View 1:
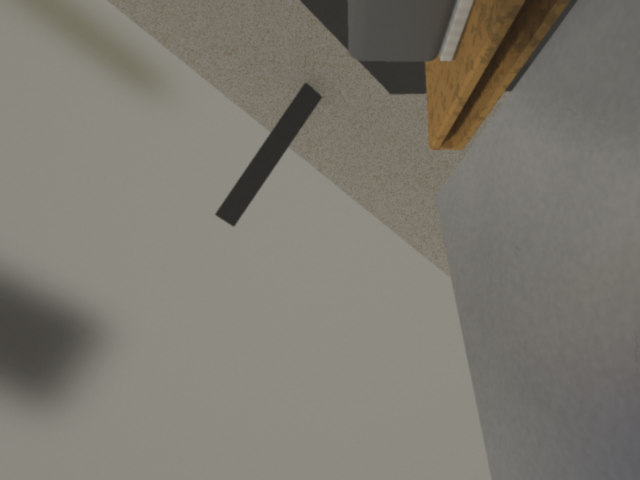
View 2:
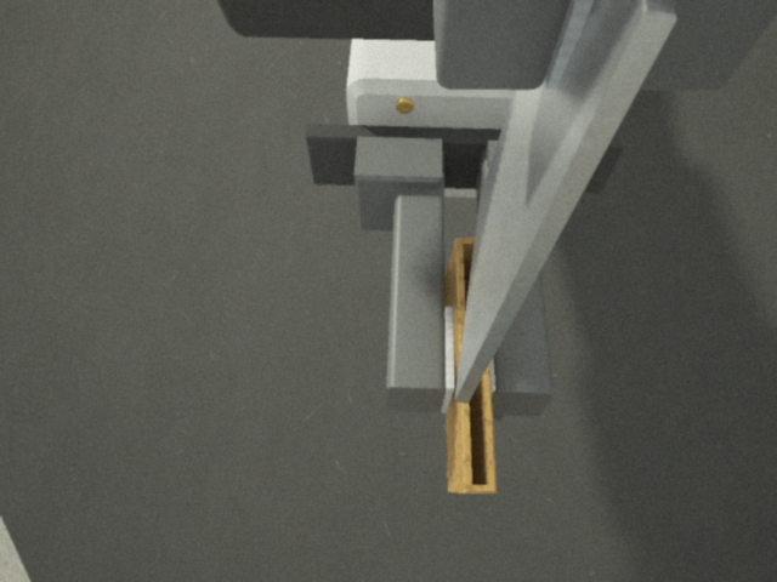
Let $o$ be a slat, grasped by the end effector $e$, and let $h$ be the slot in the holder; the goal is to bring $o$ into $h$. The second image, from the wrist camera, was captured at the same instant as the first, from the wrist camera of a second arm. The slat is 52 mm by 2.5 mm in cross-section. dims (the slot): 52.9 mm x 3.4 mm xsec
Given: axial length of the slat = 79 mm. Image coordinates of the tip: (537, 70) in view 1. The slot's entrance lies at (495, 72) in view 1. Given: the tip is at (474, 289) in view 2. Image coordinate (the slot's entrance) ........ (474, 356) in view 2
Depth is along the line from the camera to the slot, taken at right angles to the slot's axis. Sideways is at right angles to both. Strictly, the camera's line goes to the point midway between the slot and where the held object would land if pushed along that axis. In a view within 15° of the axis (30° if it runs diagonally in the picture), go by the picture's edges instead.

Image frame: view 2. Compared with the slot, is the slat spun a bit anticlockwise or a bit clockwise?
clockwise
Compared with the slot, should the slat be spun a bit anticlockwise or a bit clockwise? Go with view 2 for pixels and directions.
anticlockwise
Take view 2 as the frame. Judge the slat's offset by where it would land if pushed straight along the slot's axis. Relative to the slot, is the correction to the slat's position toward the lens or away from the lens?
Toward the lens
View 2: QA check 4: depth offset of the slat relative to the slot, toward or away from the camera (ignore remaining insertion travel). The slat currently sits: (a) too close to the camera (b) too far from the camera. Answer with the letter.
b
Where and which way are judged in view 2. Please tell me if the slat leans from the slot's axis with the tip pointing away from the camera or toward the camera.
Toward
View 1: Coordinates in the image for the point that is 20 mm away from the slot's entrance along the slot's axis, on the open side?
(506, 220)
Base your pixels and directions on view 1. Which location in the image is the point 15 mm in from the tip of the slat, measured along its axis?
(580, 197)
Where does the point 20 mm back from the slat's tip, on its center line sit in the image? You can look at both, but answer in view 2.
(497, 231)
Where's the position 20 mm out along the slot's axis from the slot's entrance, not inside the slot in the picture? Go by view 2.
(489, 333)
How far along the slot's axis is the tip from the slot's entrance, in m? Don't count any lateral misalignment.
0.0071 m
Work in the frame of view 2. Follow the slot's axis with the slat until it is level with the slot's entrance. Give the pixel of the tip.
(470, 299)
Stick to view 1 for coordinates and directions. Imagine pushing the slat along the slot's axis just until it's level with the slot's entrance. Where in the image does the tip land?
(531, 8)
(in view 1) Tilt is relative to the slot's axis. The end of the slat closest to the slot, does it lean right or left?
It leans left.
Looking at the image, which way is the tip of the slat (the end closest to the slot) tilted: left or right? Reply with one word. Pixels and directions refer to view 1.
left
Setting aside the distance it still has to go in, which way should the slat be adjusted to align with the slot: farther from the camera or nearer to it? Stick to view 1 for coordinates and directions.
Farther
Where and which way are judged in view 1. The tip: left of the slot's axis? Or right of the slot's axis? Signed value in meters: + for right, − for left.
0.0044
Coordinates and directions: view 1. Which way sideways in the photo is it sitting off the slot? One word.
right
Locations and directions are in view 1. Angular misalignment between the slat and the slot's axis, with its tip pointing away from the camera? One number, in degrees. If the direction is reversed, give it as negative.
11
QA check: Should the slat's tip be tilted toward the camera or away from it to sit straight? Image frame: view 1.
The tip should be tilted 11° toward the camera.
